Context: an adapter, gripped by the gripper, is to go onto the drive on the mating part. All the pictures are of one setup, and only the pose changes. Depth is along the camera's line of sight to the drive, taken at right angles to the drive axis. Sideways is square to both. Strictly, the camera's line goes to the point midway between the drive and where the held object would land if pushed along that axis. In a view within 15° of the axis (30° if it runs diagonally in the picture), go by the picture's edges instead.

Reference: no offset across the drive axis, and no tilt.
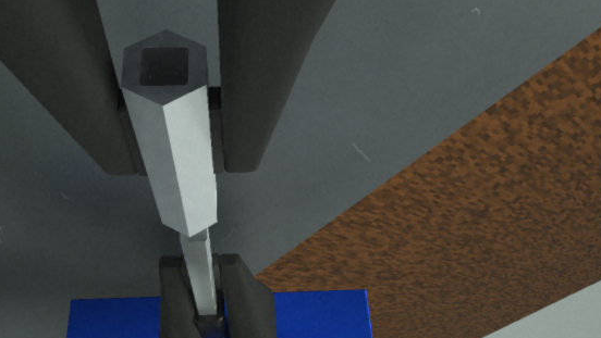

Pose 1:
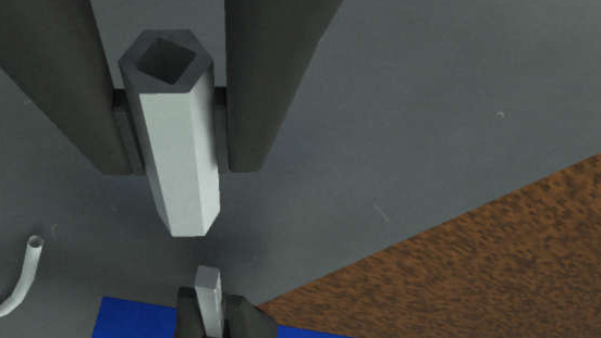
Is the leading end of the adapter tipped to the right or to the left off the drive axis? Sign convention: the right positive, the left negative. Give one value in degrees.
-1

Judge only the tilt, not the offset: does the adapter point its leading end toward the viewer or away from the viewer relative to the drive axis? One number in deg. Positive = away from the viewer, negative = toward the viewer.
-2

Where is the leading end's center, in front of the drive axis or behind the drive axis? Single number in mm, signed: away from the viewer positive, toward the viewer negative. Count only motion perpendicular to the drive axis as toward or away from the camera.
1.1
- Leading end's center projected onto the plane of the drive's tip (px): (200, 274)
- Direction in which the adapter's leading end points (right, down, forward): [0.00, 0.49, 0.87]

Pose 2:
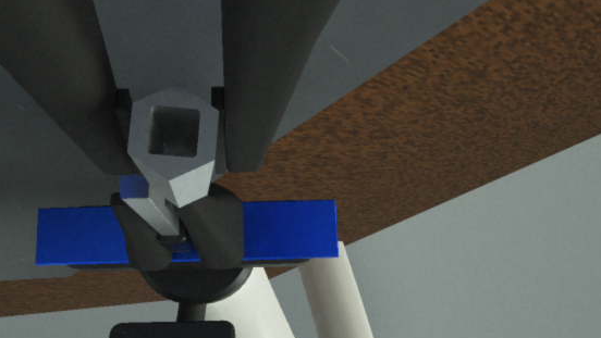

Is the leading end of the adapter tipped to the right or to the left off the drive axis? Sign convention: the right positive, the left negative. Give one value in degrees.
-4

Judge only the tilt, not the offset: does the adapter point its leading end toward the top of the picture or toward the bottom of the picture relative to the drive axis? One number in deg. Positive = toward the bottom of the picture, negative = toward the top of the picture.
-5

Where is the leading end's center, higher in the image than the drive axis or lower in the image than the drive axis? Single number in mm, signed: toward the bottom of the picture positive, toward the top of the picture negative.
-1.4
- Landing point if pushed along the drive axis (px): (182, 178)
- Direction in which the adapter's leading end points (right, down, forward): [-0.07, 0.13, 0.99]

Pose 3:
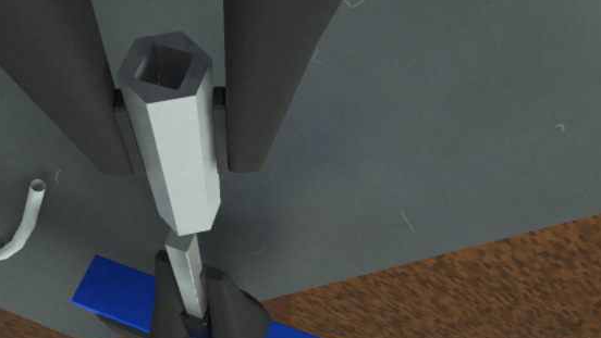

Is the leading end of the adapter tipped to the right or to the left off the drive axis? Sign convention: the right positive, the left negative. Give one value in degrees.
0

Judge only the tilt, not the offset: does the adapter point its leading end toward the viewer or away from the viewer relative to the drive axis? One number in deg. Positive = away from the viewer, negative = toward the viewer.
0

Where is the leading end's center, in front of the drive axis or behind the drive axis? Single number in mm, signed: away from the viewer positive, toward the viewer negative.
-3.1
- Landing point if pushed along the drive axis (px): (196, 245)
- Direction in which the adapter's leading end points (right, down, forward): [0.00, 0.46, 0.89]

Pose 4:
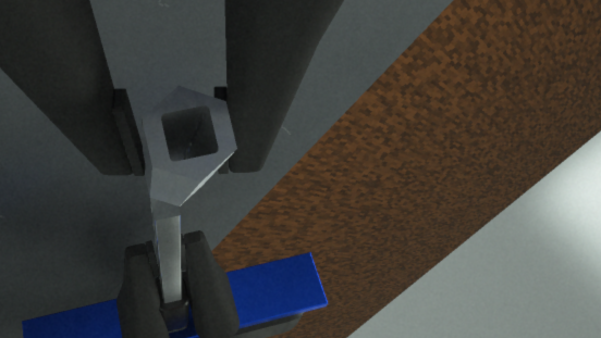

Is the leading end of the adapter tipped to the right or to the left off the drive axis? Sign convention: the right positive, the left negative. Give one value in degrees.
-3

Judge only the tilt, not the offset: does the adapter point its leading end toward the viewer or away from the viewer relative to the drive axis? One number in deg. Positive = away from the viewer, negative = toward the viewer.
22

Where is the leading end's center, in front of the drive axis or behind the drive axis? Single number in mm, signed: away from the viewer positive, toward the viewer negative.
0.4
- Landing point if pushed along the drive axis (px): (173, 204)
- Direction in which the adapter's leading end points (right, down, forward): [-0.16, 0.12, 0.98]

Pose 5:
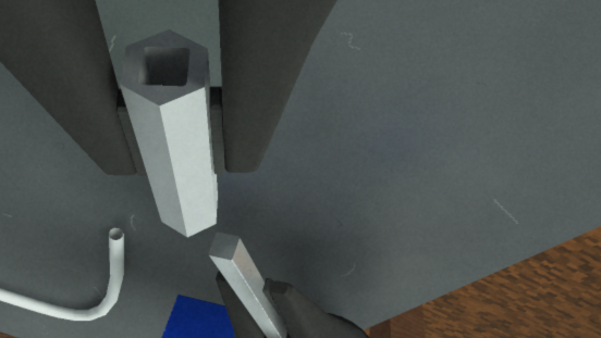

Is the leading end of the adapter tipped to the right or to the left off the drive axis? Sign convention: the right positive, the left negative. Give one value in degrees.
-14

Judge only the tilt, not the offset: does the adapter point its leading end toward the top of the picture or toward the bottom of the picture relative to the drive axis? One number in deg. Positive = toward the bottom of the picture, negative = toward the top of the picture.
-5

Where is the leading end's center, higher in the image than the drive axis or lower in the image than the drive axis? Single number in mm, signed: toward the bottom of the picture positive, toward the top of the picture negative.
-1.4
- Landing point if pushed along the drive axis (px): (212, 242)
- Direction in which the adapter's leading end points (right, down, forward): [0.00, 0.46, 0.89]

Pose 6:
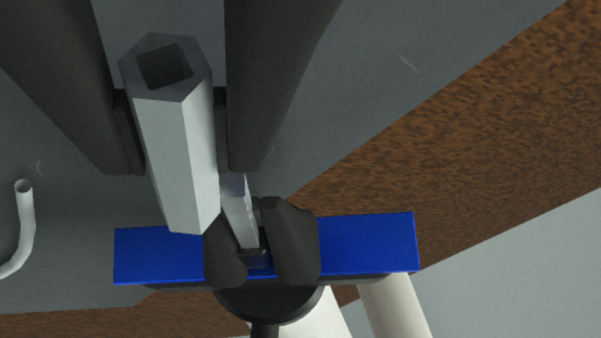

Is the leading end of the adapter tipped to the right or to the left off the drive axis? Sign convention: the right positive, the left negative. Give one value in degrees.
-9

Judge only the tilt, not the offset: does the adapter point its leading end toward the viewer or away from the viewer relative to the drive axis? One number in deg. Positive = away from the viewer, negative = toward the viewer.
-8

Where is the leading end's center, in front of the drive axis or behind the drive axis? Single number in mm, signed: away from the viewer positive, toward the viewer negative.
-1.4
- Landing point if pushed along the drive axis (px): (191, 211)
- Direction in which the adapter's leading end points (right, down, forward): [0.00, 0.46, 0.89]

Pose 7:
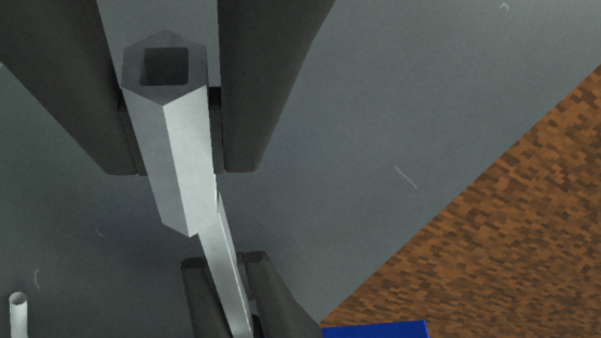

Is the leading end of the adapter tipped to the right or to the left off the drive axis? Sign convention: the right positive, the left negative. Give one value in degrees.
-4

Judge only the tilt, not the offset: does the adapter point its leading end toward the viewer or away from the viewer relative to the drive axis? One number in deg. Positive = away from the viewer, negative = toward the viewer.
12

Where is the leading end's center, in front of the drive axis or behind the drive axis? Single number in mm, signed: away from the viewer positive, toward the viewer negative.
-1.5
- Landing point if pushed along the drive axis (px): (191, 212)
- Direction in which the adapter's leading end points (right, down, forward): [0.00, 0.46, 0.89]
